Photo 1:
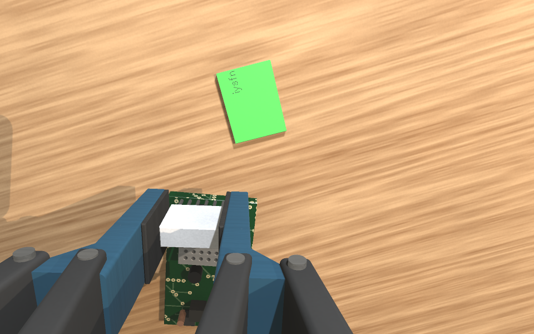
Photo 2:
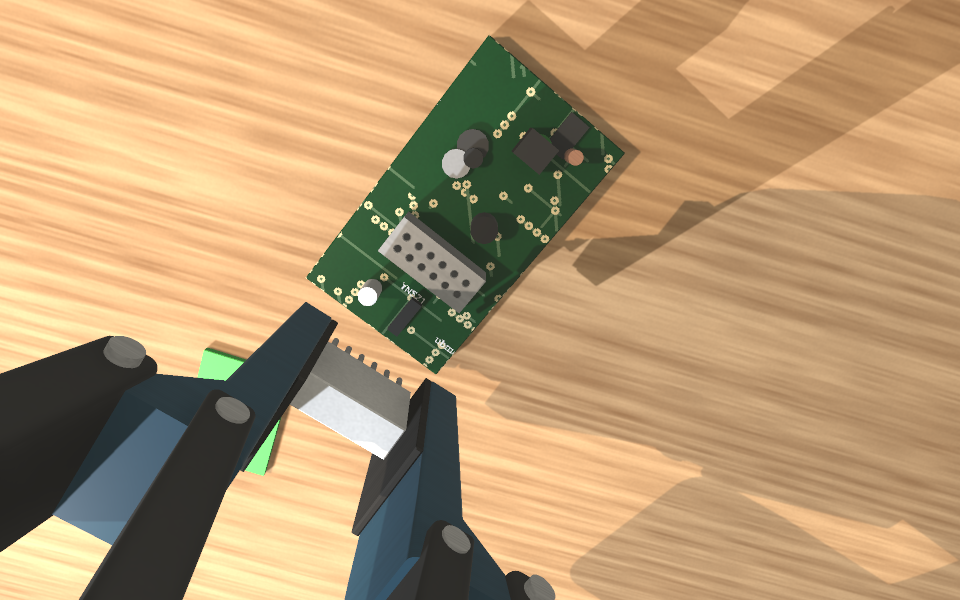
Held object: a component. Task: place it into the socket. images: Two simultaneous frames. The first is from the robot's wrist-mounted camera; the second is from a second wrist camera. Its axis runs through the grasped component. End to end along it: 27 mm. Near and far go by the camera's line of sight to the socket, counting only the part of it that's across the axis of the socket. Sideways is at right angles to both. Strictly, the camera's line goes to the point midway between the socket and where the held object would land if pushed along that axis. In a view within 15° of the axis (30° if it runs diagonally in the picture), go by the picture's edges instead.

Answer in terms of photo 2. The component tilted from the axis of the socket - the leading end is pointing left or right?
left
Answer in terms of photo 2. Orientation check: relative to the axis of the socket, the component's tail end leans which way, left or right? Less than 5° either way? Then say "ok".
ok
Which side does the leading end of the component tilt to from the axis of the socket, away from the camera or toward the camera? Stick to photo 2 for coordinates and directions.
away
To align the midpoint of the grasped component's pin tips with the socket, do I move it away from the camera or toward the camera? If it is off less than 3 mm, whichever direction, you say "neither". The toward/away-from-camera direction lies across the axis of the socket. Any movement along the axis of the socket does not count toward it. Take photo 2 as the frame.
toward
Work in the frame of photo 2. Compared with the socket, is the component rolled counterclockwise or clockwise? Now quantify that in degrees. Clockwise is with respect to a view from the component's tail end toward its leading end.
counterclockwise, 3.8°
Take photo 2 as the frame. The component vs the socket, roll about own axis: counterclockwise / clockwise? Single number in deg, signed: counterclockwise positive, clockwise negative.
+3.8
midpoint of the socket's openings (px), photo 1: [204, 256]
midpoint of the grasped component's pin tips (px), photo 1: [202, 205]
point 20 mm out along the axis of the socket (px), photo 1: [199, 282]
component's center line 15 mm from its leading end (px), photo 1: [196, 222]
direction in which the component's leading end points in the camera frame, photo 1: [0.00, -0.34, 0.94]
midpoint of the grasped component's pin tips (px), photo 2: [364, 366]
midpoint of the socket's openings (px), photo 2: [432, 266]
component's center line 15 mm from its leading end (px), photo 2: [355, 392]
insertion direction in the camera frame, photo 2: [0.01, -0.28, 0.96]
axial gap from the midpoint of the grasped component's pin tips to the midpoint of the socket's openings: 5.4 mm
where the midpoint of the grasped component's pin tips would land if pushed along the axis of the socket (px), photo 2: [368, 357]
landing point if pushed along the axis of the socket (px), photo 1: [204, 200]
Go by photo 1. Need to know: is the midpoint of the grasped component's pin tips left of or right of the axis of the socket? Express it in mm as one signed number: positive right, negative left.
-6.0
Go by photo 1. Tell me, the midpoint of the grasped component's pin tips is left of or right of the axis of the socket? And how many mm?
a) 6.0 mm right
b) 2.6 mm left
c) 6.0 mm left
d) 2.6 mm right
c
